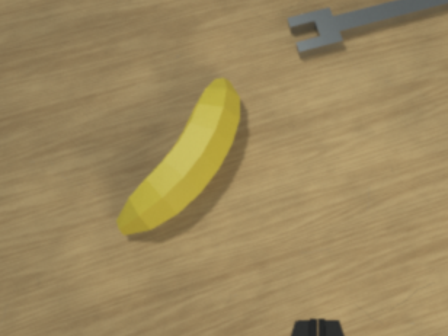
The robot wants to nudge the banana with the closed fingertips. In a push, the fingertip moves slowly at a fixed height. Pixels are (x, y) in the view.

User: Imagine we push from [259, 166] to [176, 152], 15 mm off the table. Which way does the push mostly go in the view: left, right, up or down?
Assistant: left

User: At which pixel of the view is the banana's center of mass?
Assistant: [191, 155]

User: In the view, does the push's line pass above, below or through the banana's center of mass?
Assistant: Through it

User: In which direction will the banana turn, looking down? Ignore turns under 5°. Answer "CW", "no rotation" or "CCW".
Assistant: no rotation
